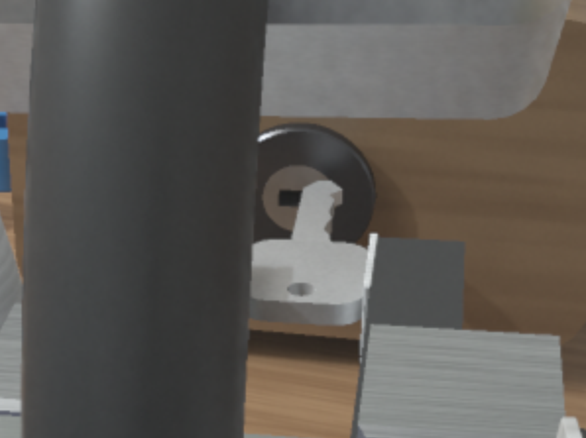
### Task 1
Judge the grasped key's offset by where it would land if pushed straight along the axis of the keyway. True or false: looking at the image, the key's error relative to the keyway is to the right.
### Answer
True

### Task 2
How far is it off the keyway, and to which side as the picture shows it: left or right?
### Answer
3.7 mm to the right

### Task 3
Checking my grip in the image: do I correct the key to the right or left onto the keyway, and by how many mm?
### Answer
Left, 3.7 mm

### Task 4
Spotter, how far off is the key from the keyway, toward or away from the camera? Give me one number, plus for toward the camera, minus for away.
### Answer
+4.8 mm

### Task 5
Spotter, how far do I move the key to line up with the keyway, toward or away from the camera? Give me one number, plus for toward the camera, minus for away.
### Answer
-4.8 mm

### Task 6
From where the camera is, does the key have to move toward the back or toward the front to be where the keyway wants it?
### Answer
back
